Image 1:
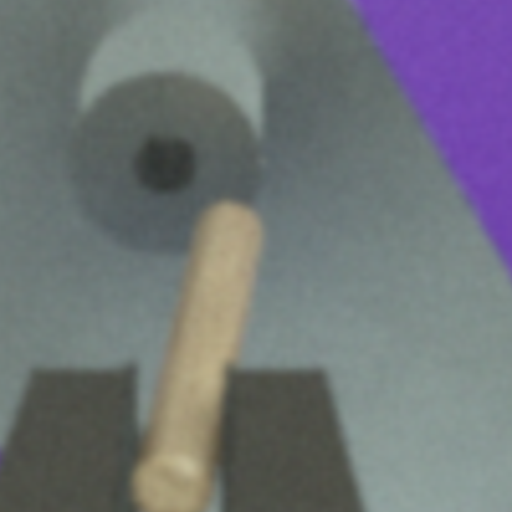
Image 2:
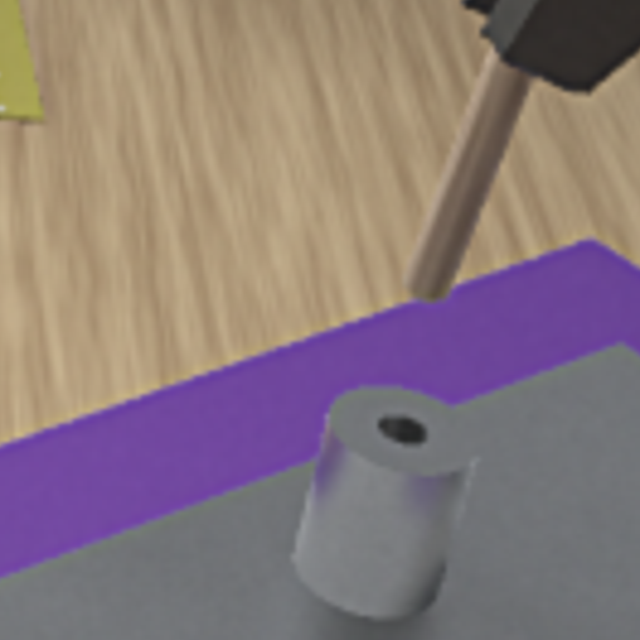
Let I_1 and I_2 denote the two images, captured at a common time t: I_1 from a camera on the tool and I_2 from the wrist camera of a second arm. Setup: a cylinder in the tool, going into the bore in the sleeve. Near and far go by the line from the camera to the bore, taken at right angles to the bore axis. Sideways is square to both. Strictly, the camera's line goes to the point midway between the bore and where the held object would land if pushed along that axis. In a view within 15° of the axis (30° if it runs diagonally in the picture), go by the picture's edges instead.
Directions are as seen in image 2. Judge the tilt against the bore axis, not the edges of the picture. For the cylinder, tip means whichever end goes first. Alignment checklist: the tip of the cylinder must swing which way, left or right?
right
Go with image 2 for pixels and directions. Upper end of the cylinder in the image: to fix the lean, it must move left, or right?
left
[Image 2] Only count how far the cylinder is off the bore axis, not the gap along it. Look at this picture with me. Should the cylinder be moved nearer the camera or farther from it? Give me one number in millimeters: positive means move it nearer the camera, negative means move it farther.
+5.1 mm
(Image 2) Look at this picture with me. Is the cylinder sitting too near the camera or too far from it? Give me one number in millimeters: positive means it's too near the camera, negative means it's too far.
-5.1 mm
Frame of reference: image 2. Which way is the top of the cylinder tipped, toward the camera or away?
toward
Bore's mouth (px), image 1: [165, 164]
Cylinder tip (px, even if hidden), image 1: [230, 230]
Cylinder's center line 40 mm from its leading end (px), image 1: [170, 495]
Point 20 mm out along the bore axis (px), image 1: [155, 250]
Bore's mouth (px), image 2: [403, 430]
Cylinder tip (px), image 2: [423, 291]
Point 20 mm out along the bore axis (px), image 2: [445, 270]
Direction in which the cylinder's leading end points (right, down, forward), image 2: [-0.15, 0.82, 0.55]
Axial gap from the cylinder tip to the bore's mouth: 13.8 mm
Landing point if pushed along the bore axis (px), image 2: [395, 400]
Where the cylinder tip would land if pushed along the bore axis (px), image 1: [231, 172]
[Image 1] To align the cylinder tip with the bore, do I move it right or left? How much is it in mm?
Left, 5.3 mm
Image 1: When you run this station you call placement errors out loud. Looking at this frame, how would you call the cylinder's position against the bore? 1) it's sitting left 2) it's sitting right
2
